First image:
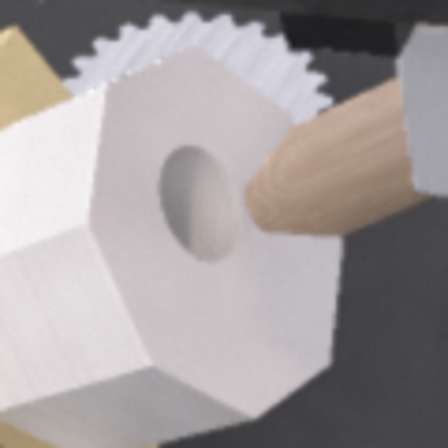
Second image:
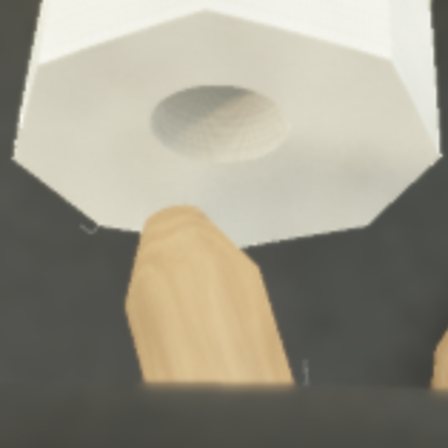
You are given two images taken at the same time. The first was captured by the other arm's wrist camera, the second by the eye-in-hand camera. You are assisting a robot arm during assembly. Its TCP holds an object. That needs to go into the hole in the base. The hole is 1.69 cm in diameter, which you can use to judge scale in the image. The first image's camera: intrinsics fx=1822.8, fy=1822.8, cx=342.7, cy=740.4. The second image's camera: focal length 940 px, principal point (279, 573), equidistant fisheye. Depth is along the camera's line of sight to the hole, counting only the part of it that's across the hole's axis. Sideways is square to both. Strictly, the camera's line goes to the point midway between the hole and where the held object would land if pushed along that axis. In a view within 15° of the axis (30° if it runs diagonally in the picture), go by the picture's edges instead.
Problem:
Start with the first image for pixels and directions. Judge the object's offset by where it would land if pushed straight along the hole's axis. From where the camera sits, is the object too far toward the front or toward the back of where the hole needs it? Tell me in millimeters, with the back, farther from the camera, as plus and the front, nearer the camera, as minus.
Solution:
-3.9 mm
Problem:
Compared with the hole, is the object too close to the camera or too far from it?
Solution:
Too close
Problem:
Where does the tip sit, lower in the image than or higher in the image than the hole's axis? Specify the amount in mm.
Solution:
Lower, 3.1 mm
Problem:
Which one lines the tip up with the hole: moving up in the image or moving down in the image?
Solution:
Up
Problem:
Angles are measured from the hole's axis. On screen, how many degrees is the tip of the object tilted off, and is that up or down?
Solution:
3.9°, down
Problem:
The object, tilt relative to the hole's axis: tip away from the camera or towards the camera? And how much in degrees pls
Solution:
Towards, 17.6°
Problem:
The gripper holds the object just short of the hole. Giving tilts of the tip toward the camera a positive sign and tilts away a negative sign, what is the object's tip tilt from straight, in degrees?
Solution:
+17.6°
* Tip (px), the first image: (256, 208)
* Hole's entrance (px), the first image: (201, 204)
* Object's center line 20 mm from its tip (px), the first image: (382, 152)
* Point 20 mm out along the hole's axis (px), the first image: (303, 166)
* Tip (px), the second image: (172, 219)
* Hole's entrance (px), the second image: (219, 126)
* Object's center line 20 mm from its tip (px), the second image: (217, 375)
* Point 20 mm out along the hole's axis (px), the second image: (211, 269)
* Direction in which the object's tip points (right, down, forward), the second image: [-0.28, -0.96, 0.05]
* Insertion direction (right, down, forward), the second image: [0.02, -0.99, 0.14]
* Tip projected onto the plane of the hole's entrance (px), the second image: (179, 130)
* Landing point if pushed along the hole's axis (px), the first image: (191, 231)
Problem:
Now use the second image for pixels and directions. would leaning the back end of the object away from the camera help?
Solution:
no
